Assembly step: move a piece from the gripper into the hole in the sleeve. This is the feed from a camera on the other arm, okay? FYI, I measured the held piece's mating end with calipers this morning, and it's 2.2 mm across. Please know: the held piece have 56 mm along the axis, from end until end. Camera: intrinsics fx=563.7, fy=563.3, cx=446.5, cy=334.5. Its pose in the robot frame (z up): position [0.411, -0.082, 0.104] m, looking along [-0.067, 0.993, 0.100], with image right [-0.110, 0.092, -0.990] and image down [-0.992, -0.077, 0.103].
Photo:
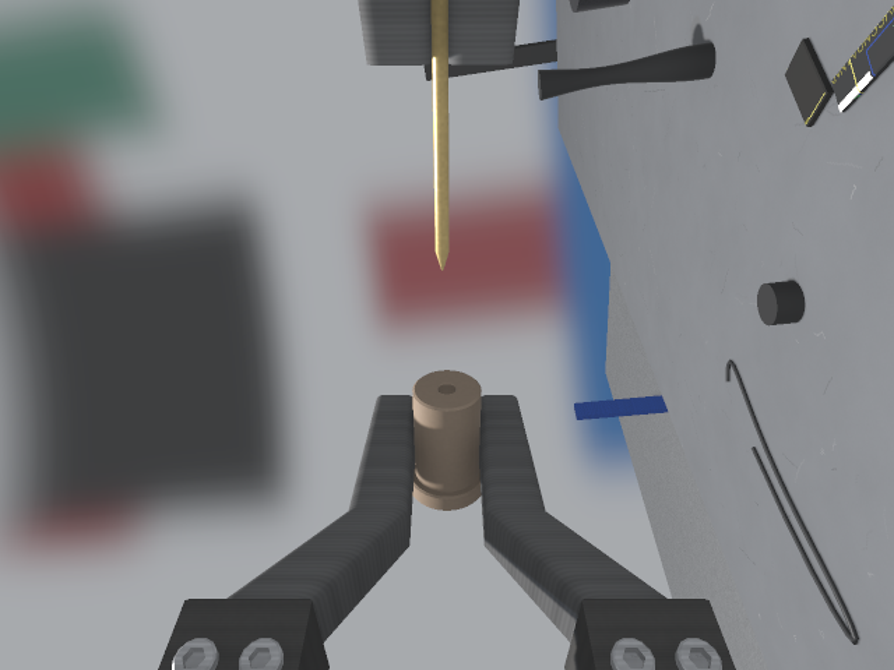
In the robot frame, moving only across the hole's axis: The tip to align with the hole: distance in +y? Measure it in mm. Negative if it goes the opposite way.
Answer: 1.6

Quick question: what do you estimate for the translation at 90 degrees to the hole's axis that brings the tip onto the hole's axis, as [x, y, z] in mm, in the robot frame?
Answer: [0.7, 1.6, -0.7]

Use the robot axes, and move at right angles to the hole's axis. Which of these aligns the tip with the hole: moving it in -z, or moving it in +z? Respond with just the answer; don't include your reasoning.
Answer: -z

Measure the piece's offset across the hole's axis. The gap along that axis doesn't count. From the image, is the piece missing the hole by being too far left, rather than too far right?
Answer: Yes

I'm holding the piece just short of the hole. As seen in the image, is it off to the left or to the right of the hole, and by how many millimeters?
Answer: To the left, 0.7 mm

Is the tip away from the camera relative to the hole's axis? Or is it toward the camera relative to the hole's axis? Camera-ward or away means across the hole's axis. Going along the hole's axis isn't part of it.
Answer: toward

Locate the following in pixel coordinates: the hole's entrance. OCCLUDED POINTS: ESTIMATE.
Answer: (446, 388)

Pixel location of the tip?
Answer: (442, 270)

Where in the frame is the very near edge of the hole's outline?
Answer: (447, 393)

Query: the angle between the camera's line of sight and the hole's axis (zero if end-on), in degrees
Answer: 54

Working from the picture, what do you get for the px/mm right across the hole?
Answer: 5.4

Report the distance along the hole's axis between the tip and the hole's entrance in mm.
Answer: 24.7 mm

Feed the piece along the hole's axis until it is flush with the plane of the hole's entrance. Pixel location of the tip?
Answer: (443, 393)
